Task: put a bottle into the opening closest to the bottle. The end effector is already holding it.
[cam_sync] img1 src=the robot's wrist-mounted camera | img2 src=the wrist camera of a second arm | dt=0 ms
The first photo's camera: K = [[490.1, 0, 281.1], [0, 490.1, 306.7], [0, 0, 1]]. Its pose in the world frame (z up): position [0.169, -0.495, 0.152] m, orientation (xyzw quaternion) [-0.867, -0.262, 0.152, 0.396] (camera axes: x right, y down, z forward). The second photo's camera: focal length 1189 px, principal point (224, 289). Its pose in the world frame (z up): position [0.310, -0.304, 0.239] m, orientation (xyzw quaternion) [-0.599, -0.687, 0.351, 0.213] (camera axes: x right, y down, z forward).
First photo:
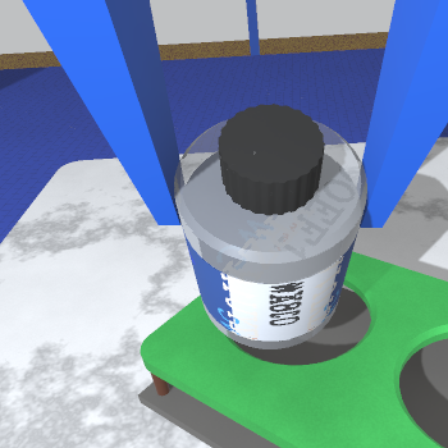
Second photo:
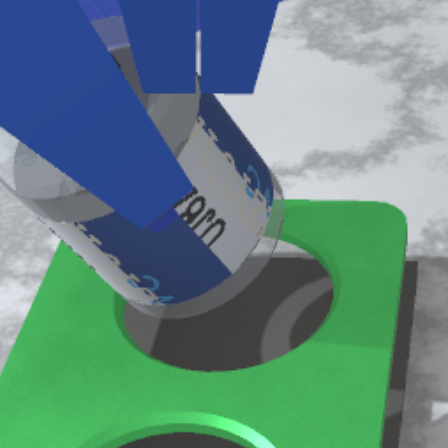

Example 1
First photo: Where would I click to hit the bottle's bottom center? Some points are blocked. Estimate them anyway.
(270, 287)
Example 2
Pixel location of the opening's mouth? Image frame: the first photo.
(297, 308)
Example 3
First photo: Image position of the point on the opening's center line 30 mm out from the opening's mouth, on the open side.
(294, 242)
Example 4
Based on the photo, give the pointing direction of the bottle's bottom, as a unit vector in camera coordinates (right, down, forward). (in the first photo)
[-0.02, 0.44, 0.90]
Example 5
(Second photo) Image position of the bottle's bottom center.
(200, 236)
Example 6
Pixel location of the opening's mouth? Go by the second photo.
(226, 288)
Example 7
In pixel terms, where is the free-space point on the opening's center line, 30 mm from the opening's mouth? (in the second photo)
(210, 200)
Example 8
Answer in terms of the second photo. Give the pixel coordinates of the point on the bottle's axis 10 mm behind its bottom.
(182, 217)
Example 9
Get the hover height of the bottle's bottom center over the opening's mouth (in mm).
12.0
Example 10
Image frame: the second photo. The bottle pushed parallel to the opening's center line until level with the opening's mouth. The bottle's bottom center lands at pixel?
(206, 270)
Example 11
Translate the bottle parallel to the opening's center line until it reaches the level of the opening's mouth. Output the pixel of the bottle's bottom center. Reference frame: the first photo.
(272, 311)
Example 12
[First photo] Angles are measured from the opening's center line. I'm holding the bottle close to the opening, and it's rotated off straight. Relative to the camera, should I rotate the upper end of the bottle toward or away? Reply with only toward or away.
away
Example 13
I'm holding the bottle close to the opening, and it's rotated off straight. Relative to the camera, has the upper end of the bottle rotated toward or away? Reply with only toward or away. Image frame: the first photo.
toward
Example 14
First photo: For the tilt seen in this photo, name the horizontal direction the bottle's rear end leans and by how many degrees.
Right, 3°
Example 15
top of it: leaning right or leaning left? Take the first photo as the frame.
right
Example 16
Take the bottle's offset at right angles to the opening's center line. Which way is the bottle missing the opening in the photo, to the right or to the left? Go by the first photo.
It's missing it to the left.
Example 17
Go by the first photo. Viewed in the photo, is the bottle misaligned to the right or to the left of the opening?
Left
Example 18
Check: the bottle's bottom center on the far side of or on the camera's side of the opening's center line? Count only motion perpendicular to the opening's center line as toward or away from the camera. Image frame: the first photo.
camera's side
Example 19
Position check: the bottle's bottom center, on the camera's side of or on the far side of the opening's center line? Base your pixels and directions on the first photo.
camera's side
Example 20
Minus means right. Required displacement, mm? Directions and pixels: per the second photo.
-4.4 mm
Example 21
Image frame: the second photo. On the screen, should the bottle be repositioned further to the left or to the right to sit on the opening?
It should be repositioned further to the right.
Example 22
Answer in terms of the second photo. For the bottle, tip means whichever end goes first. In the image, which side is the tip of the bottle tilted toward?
Right
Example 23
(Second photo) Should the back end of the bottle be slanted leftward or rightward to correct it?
It should be slanted rightward.
